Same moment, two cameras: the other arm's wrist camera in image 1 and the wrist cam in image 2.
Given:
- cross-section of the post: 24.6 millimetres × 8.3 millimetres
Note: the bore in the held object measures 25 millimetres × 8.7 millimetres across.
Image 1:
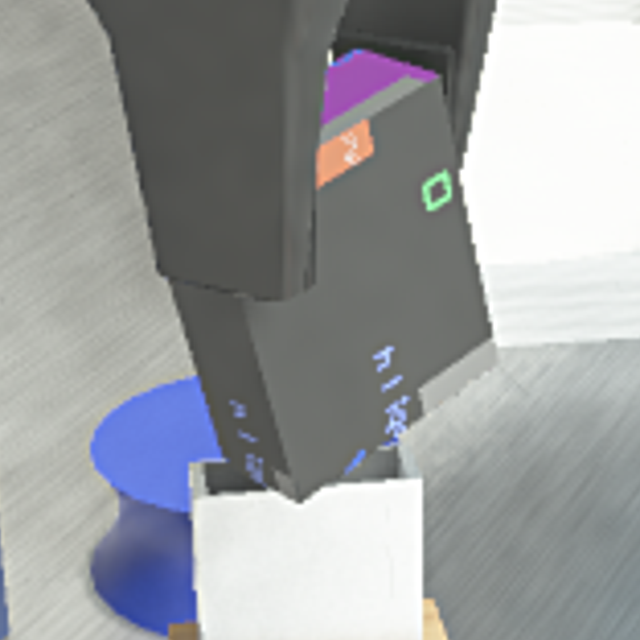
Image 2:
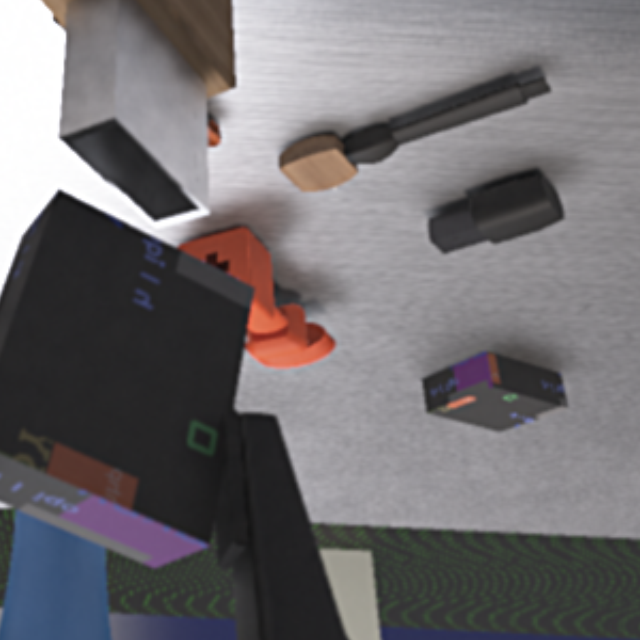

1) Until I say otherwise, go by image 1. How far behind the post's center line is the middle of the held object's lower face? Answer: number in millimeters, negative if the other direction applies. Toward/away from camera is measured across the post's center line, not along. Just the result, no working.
-2.8
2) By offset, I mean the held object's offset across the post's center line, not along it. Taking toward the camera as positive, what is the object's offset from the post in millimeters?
2.8 mm
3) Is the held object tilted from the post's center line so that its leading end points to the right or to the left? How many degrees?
11° right
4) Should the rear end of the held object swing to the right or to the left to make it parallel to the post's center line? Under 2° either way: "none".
Right
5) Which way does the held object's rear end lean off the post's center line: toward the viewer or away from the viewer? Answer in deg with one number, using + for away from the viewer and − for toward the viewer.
-8
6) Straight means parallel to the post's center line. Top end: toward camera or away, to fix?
away
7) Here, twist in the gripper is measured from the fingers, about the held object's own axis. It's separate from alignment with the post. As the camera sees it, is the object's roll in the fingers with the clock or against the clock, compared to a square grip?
with the clock
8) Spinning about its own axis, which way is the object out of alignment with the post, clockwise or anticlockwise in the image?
It's out anticlockwise.
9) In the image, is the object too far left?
No
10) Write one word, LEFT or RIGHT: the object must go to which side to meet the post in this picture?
LEFT
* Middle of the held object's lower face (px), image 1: [364, 414]
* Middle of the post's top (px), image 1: [304, 470]
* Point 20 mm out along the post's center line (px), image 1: [299, 301]
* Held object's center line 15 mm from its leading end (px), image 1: [333, 296]
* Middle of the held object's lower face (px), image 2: [136, 259]
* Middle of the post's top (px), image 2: [137, 177]
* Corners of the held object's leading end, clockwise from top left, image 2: [59, 185], [255, 286], [205, 324], [21, 233]
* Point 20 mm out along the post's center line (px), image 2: [134, 318]
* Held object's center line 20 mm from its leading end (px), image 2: [100, 391]
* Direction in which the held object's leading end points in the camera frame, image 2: [0.24, -0.77, 0.59]
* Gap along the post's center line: 8.0 mm
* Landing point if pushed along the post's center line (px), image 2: [137, 207]
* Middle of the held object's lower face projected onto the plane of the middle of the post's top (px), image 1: [365, 481]
